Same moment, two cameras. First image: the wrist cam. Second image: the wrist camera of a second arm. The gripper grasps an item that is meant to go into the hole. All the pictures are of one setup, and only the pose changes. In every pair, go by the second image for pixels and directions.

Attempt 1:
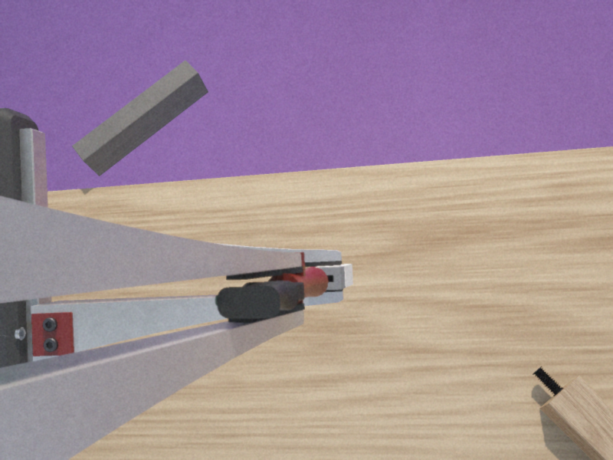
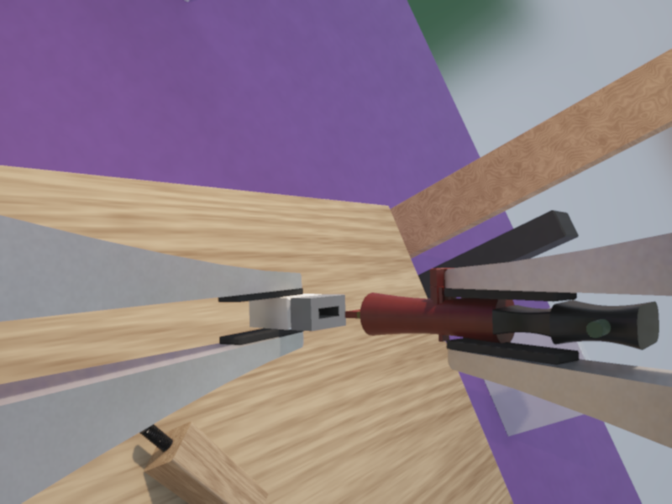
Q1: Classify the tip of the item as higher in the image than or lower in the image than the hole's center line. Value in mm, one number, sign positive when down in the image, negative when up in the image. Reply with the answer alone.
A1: 0.0

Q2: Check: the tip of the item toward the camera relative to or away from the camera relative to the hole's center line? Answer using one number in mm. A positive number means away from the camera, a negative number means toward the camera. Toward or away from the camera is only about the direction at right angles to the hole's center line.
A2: 0.0

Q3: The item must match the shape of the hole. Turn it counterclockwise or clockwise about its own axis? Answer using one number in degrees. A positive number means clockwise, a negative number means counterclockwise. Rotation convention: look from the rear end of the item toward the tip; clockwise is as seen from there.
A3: 0

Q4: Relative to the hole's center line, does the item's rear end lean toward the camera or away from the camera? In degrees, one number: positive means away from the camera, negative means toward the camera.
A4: 0

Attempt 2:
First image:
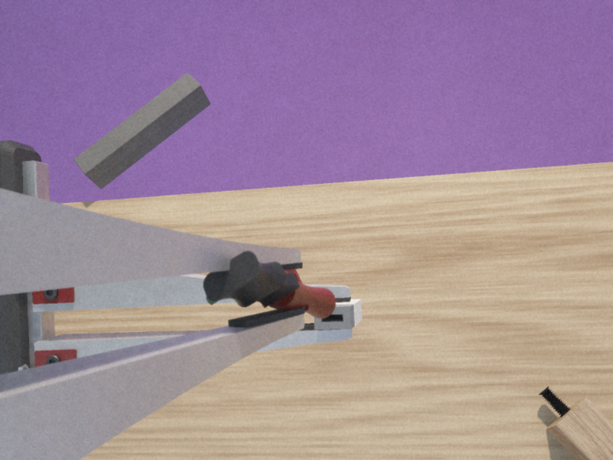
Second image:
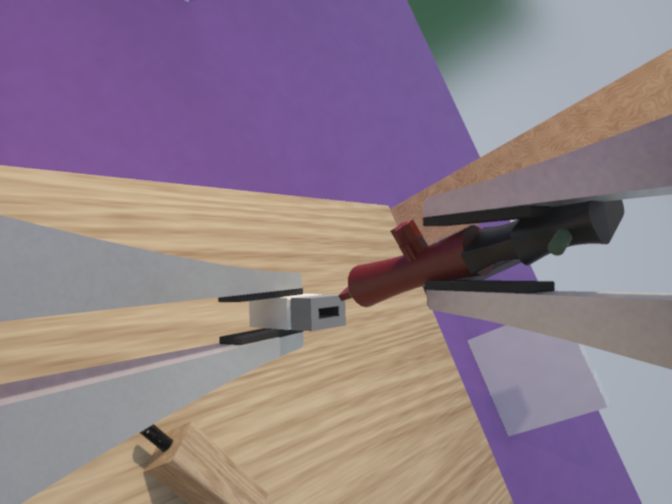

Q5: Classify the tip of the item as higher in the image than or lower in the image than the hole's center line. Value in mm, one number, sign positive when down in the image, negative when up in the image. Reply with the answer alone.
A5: -5.5

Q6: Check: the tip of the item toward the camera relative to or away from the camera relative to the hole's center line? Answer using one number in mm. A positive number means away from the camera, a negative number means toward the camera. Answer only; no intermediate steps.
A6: -0.4

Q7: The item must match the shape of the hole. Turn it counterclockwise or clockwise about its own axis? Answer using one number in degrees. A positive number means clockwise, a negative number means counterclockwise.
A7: 28

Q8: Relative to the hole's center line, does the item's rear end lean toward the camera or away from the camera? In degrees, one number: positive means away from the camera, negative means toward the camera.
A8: -8

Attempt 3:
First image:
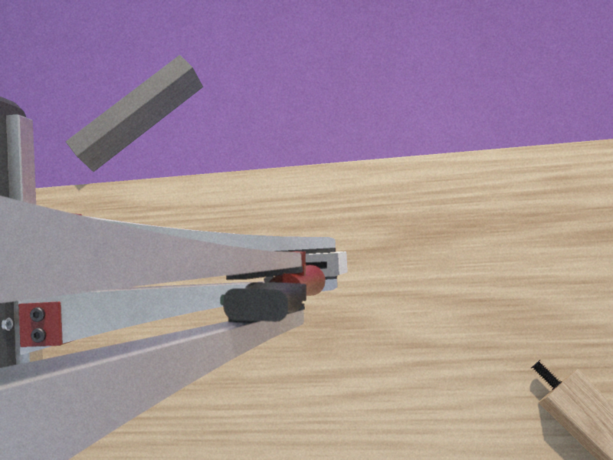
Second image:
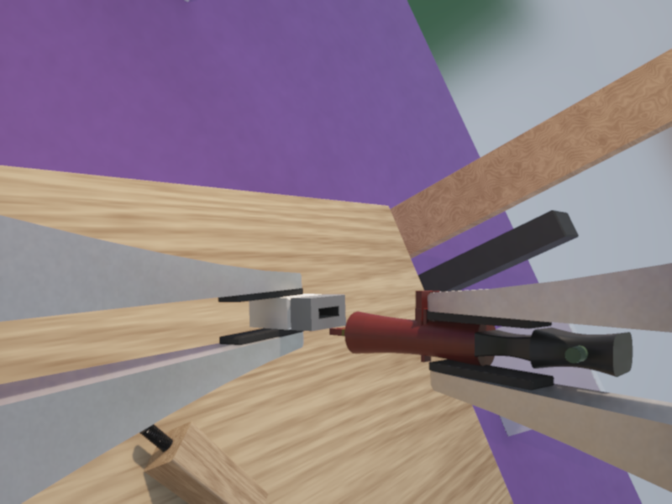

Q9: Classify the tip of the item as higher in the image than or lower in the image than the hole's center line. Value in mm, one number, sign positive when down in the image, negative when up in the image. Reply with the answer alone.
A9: 4.6

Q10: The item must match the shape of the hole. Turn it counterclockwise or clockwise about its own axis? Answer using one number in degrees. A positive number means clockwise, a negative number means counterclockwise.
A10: -4

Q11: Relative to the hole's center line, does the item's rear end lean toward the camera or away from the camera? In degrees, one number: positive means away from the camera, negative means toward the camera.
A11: 3

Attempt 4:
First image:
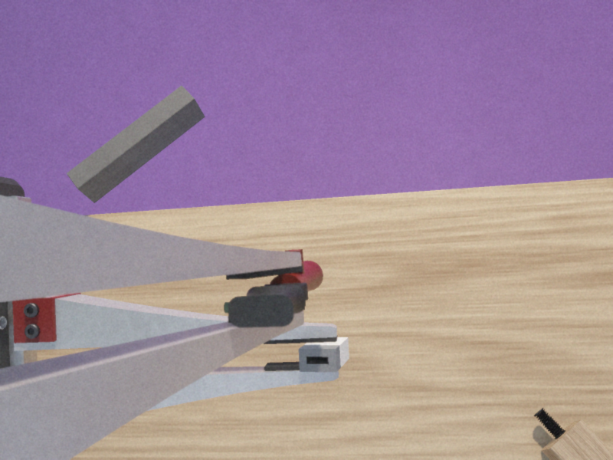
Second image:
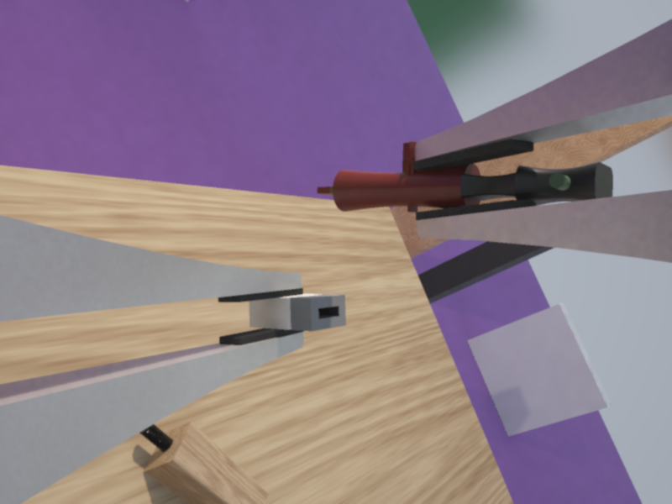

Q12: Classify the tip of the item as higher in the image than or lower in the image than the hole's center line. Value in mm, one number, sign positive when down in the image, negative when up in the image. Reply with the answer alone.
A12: -31.2

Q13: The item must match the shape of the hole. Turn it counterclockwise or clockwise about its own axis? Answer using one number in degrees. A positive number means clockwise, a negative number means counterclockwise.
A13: 0

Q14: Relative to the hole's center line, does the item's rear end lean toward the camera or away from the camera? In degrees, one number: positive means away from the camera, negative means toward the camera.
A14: 4

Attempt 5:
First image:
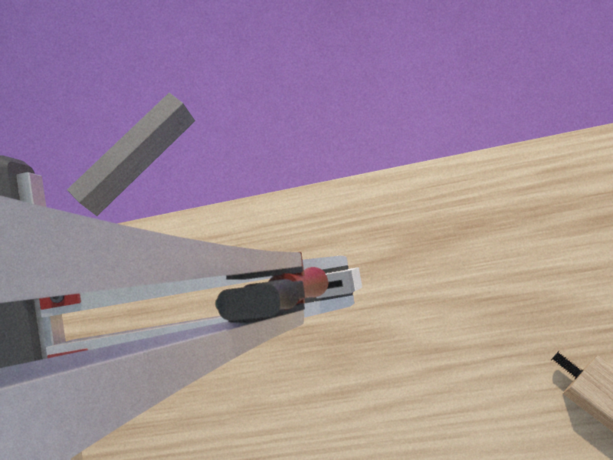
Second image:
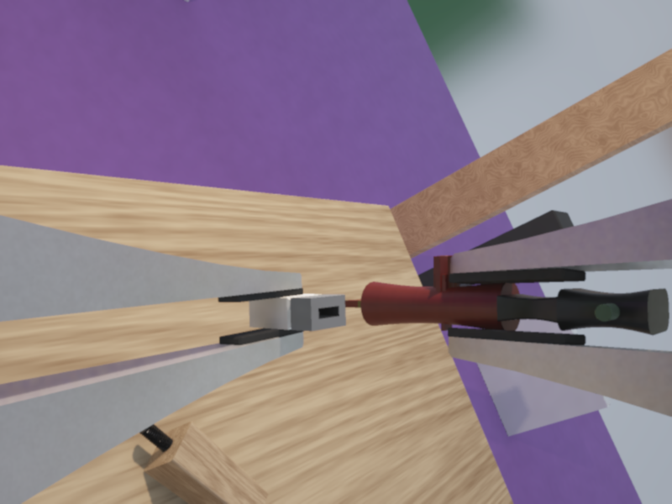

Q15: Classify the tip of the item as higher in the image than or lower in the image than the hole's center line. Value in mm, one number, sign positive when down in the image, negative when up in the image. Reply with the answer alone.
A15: -2.5

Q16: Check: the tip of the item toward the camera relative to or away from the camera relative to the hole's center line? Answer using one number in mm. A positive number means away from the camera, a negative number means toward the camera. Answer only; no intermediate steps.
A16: -2.8

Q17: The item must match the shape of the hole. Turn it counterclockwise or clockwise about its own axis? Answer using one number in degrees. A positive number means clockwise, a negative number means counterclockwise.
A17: -2

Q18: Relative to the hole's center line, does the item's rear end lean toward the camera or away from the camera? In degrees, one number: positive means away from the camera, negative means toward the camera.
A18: 0
